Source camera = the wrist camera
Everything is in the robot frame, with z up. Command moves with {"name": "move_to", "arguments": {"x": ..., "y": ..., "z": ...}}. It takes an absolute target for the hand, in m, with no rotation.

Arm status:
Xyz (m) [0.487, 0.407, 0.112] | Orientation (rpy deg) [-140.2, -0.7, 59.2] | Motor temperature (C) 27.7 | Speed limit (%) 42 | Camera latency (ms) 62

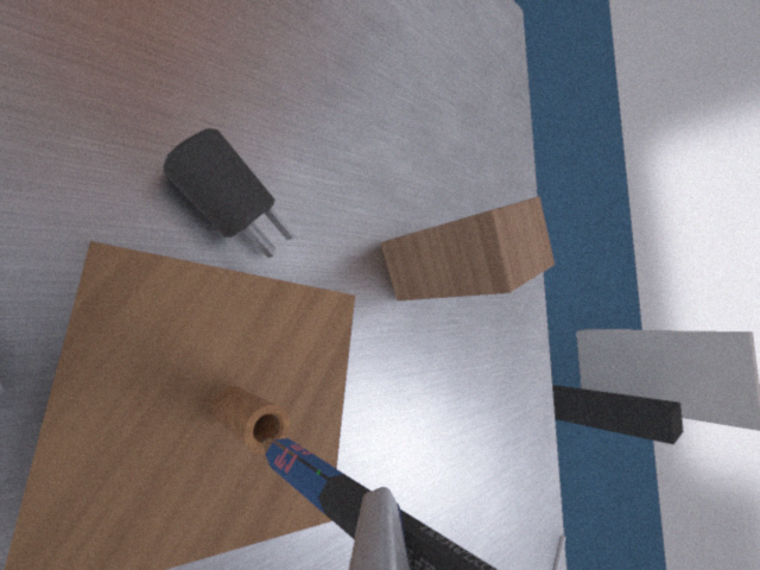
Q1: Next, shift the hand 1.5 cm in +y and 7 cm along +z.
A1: {"name": "move_to", "arguments": {"x": 0.487, "y": 0.422, "z": 0.182}}
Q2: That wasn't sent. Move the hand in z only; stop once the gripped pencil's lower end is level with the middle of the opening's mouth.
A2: {"name": "move_to", "arguments": {"x": 0.487, "y": 0.407, "z": 0.106}}
